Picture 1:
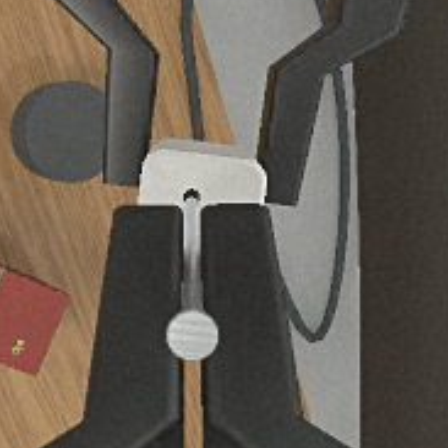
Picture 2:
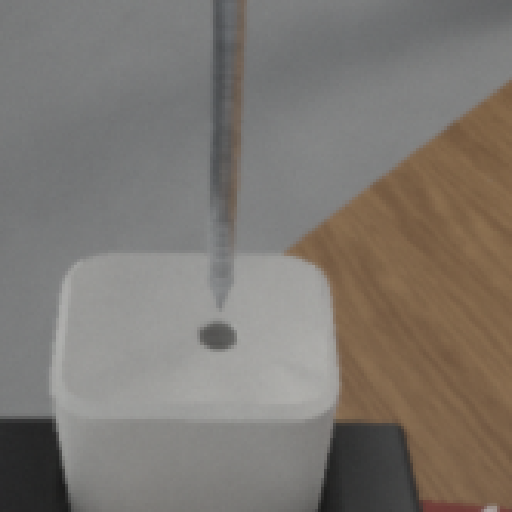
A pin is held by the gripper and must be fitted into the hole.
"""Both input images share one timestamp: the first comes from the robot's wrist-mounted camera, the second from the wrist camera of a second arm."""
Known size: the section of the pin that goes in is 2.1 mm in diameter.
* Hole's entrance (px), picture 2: (218,334)
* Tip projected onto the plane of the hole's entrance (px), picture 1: (191,197)

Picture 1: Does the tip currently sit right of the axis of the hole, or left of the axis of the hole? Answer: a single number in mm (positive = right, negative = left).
0.0
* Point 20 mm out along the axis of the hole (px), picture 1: (191,215)
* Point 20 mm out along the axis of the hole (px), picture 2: (225,141)
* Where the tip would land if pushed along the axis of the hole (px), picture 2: (219,334)
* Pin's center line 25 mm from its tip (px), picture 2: (228,42)
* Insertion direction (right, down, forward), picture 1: [0.00, -0.24, 0.97]

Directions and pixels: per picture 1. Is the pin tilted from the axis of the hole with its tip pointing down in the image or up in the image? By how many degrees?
Up, 0.1°

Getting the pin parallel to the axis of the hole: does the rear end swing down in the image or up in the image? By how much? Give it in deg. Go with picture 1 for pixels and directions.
Up, 0.1°
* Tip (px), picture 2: (219,308)
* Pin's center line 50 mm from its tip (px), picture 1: (192,262)
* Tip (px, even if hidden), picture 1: (191,200)
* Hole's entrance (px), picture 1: (191,197)
